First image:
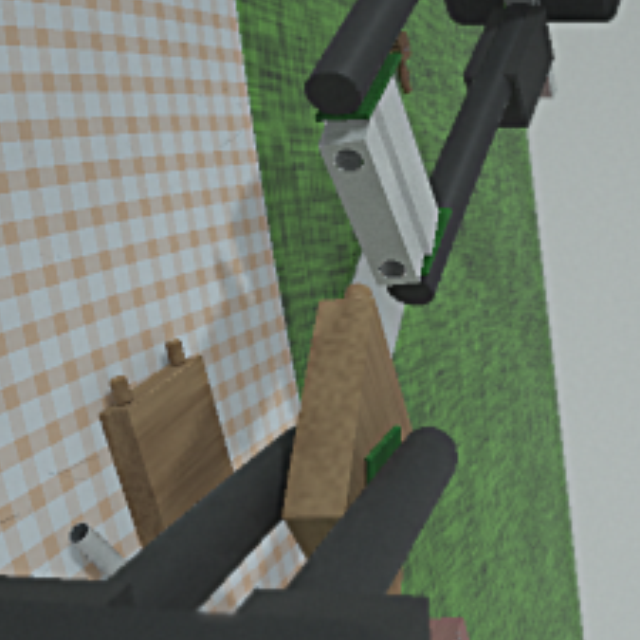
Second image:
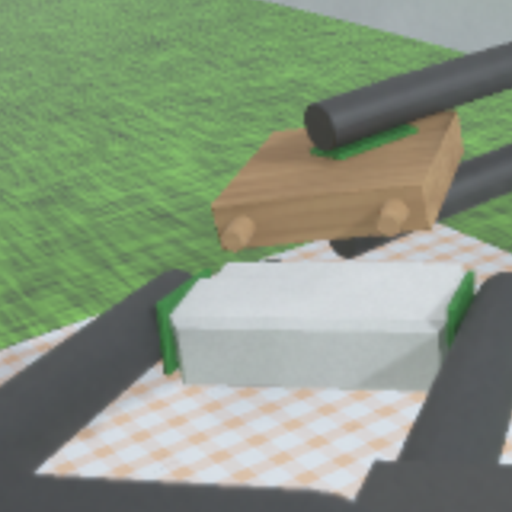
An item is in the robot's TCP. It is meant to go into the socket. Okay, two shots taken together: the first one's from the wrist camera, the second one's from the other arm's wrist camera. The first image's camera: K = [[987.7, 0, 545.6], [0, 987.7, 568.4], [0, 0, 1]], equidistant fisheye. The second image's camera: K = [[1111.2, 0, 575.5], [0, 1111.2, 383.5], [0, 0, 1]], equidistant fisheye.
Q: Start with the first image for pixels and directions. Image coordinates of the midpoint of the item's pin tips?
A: (374, 343)
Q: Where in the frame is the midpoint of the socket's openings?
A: (371, 218)
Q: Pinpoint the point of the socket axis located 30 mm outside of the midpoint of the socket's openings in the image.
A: (349, 321)
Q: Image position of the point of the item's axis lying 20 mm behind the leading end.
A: (364, 419)
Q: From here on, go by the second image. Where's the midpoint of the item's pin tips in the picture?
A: (308, 233)
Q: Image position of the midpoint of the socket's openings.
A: (344, 287)
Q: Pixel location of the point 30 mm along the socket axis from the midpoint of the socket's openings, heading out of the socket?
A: (378, 226)
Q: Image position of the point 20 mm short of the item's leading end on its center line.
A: (331, 196)
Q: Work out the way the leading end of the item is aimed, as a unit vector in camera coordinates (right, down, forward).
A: [-0.05, 0.53, -0.85]
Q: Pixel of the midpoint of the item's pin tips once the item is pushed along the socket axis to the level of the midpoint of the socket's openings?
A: (273, 284)
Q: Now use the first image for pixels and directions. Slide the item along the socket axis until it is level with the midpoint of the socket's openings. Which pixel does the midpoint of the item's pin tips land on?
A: (390, 259)
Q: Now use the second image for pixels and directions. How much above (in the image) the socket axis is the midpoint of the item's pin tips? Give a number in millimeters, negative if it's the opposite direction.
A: 1
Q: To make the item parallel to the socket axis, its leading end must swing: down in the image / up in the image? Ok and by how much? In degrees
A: 2° up
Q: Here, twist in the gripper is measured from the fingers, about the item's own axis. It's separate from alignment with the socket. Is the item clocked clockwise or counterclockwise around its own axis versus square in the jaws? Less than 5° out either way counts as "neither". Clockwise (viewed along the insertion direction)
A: neither
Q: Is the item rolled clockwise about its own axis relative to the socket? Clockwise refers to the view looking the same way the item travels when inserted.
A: Yes
